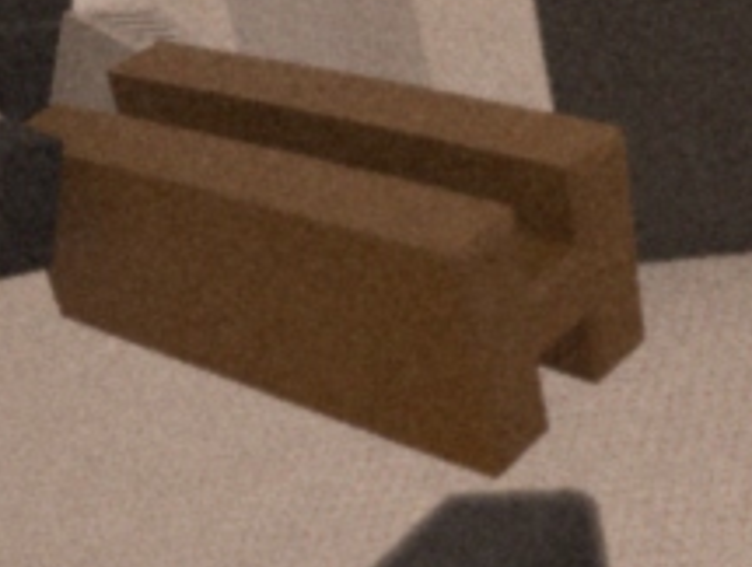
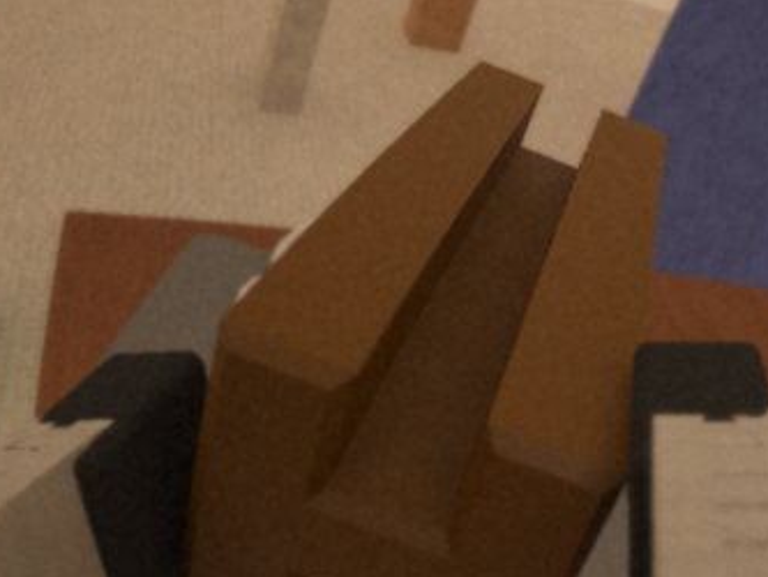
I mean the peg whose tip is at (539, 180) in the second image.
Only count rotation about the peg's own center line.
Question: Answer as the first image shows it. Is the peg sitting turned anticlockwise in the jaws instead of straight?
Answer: yes

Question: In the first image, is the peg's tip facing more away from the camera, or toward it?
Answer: toward

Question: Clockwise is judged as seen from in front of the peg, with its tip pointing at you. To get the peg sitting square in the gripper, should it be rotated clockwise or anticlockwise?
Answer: clockwise

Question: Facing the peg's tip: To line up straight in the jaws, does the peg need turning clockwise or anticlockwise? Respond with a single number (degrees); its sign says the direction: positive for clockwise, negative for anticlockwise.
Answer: +23
